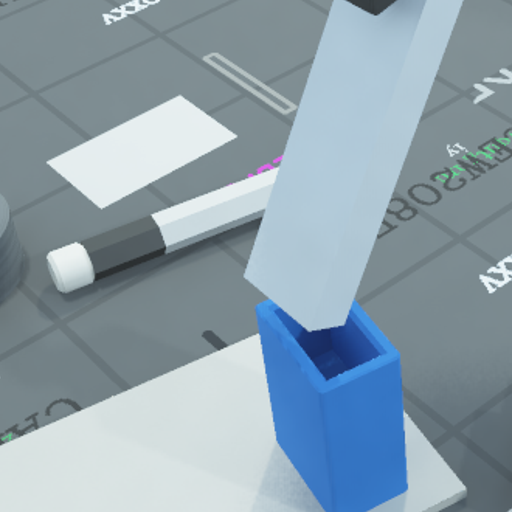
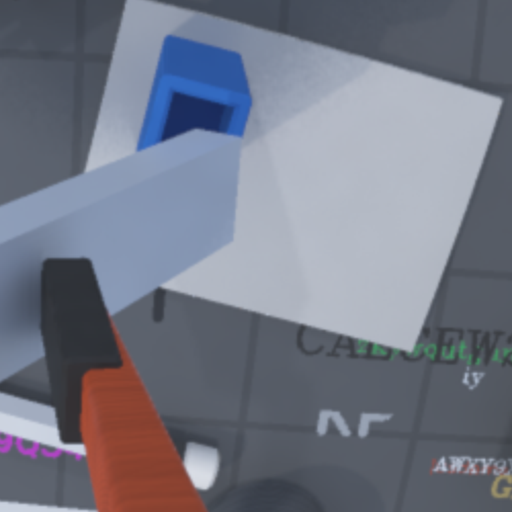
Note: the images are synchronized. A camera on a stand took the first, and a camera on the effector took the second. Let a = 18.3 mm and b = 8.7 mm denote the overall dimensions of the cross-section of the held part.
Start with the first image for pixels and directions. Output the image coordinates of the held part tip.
(293, 300)
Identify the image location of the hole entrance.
(325, 329)
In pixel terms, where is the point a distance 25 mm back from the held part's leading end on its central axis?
(336, 175)
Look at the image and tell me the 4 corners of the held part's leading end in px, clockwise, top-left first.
(243, 276), (279, 272), (344, 325), (308, 331)
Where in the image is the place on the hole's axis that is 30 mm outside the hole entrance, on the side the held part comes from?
(311, 202)
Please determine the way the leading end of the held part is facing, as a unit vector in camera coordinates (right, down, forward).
[-0.33, 0.86, 0.39]
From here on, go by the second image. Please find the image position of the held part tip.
(214, 185)
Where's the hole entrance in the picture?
(189, 155)
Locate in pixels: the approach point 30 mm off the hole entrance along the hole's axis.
(189, 211)
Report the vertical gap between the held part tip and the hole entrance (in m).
0.0087
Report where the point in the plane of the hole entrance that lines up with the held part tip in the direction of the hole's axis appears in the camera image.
(213, 169)
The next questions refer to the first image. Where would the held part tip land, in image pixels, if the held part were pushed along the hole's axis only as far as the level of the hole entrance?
(298, 335)
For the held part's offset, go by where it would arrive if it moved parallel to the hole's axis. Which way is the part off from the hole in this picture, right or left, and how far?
Left, 5.1 mm
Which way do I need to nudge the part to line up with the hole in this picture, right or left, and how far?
Right, 5.1 mm
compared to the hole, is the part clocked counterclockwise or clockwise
counterclockwise
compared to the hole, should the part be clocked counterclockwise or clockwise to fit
clockwise
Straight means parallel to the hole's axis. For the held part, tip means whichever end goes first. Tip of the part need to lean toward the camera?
No
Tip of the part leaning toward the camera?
Yes
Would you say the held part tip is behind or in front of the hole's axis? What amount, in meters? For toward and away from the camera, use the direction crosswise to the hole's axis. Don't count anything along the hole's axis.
0.0006 m in front
